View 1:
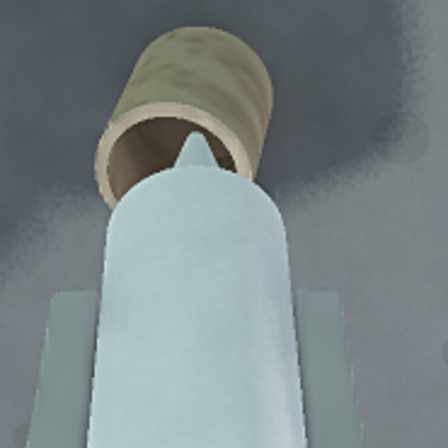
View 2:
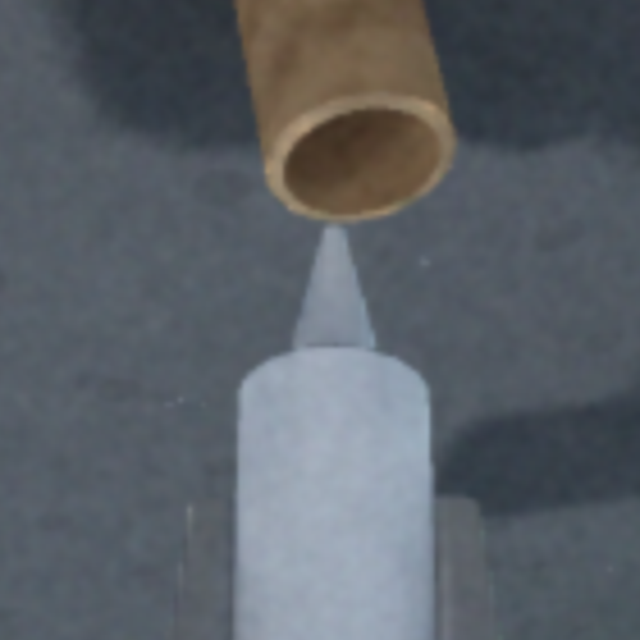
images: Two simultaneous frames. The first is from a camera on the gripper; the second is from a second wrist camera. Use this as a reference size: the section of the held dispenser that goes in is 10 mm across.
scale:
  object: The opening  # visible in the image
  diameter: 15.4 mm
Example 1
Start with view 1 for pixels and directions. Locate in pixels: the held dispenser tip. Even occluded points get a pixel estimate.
(196, 140)

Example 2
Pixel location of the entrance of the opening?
(172, 177)

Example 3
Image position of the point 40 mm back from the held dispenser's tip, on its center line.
(196, 386)

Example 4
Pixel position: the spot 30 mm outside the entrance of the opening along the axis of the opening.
(116, 332)

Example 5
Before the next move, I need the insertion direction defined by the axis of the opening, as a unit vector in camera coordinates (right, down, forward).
[0.14, -0.60, 0.79]

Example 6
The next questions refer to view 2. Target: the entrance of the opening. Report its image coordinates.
(362, 164)

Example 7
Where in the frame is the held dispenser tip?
(333, 231)

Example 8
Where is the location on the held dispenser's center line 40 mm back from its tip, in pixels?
(334, 608)

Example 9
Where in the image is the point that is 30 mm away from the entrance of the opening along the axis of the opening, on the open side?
(422, 445)

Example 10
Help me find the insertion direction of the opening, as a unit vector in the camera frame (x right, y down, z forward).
[-0.17, -0.92, 0.35]

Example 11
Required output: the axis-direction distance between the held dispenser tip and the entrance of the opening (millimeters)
3 mm

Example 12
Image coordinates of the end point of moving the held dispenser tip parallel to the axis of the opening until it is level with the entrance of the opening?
(329, 210)

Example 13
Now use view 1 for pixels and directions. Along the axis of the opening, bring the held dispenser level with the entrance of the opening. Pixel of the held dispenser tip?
(199, 129)

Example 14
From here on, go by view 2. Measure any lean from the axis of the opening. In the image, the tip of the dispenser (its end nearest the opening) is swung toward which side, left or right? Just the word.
right

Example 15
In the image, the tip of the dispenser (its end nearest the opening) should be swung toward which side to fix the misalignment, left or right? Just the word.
left

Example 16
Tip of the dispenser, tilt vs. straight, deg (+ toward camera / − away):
-4°

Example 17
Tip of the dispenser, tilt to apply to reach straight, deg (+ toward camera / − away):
4°

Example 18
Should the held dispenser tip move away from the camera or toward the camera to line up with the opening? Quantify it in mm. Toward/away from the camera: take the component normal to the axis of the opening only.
Toward, 6 mm

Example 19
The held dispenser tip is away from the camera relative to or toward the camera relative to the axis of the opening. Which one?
Away
